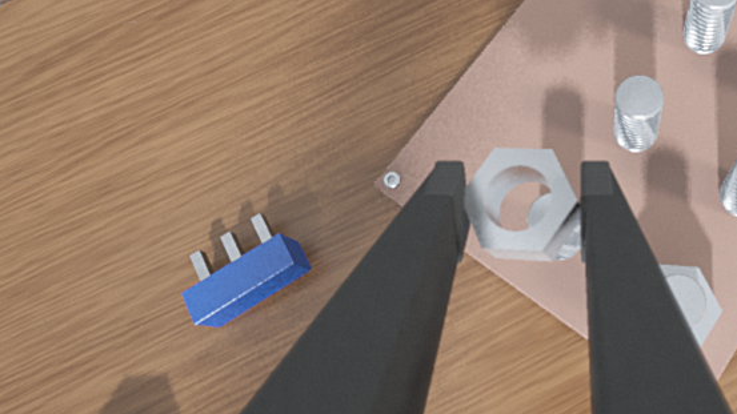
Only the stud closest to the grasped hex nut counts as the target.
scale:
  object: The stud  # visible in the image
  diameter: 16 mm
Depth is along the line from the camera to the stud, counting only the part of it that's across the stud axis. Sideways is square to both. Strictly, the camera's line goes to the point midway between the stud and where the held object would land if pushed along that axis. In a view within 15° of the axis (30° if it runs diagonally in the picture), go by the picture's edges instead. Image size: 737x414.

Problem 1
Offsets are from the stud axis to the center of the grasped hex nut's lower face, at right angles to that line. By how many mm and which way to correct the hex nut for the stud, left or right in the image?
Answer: 5.5 mm right
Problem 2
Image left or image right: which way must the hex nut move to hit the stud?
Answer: Image right
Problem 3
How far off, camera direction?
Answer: 1.9 mm too close to the camera.
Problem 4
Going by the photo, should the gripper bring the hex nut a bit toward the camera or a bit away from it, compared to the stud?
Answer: A bit away from the camera, 1.9 mm.
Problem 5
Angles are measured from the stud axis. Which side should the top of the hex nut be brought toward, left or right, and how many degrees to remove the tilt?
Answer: Right, 5°
